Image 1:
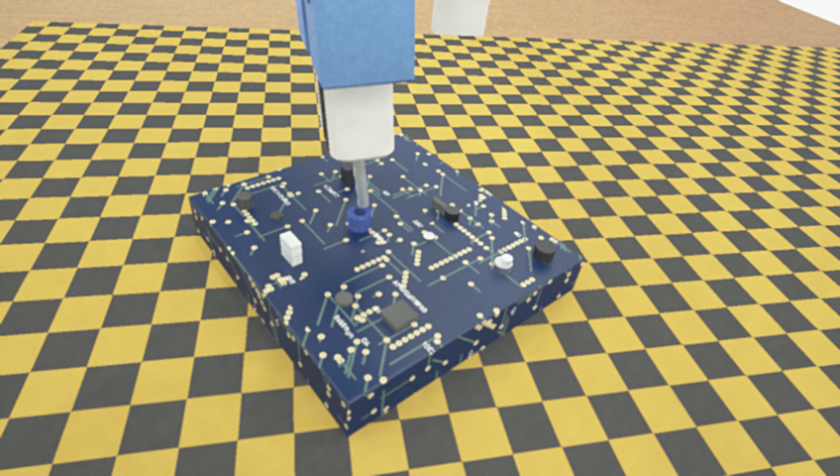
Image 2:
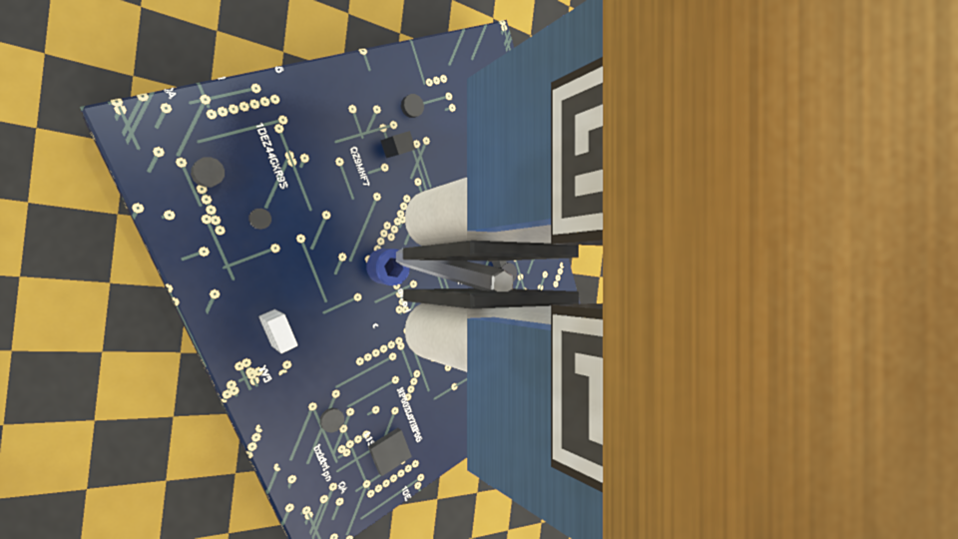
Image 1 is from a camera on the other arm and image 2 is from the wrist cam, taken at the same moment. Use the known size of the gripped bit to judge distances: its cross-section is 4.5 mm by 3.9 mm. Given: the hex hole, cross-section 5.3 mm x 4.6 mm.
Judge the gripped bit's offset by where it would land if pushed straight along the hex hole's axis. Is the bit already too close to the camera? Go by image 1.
No

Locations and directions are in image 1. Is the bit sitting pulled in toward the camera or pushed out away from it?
Pushed out away from the camera, 3.1 mm.

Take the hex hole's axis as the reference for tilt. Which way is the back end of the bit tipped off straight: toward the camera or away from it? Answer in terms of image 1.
The back end is tipped toward the camera.

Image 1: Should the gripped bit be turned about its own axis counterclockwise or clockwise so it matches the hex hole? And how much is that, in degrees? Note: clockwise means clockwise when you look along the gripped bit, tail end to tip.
23° counterclockwise

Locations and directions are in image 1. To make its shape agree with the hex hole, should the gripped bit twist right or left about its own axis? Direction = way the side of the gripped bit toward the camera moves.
right

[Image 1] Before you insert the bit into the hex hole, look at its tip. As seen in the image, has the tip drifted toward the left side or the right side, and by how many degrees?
The right side, 6 degrees

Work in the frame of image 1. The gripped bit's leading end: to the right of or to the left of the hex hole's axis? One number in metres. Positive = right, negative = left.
0.0013

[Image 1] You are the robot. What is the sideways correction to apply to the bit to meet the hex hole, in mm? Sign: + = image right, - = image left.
-1.3 mm
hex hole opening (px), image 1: [359, 211]
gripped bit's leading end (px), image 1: [363, 205]
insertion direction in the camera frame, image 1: [-0.09, 0.77, 0.63]
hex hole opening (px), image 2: [394, 267]
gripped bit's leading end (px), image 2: [403, 256]
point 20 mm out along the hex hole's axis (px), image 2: [434, 272]
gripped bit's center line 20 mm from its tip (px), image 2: [433, 264]
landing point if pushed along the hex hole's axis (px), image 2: [401, 256]
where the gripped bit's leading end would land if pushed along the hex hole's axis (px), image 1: [363, 207]
